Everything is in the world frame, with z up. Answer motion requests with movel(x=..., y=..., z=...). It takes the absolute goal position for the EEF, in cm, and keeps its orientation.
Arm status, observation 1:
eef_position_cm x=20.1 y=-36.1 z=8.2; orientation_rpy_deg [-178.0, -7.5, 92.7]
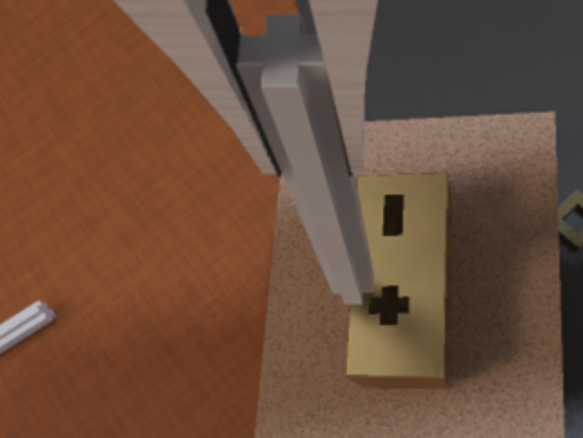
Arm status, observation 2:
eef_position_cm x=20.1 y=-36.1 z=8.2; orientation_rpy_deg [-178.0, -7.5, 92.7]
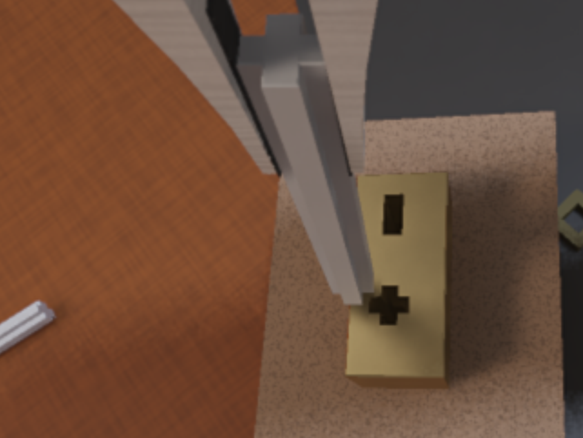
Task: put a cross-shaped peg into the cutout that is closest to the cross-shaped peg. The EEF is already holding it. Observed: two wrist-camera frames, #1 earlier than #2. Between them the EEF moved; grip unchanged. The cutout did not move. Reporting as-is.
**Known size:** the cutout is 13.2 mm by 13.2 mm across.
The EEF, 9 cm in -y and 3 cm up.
movel(x=20.1, y=-45.1, z=11.2)
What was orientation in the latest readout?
[-178.0, -7.5, 92.7]
